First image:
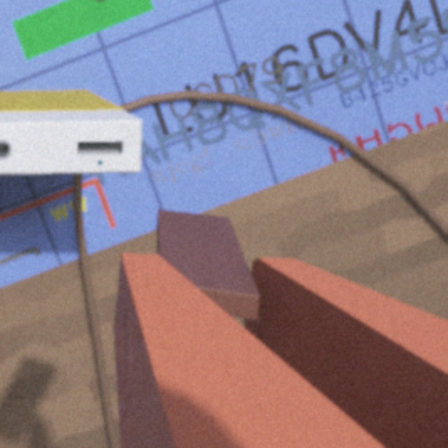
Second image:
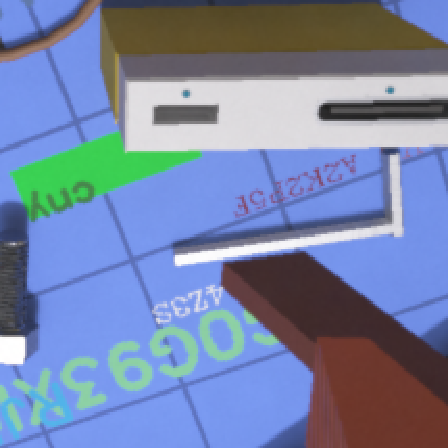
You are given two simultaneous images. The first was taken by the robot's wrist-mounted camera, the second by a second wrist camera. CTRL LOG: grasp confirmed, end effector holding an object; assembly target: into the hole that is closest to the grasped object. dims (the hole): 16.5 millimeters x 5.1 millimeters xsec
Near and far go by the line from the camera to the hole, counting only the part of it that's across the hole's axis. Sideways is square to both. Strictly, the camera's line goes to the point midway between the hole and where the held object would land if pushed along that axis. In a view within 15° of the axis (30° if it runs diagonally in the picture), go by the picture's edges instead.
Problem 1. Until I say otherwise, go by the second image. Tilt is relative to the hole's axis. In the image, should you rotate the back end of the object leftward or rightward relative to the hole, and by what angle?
Leftward, 16°
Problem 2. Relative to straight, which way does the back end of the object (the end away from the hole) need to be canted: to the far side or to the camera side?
Camera side
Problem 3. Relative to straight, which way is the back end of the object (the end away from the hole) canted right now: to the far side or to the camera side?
Far side
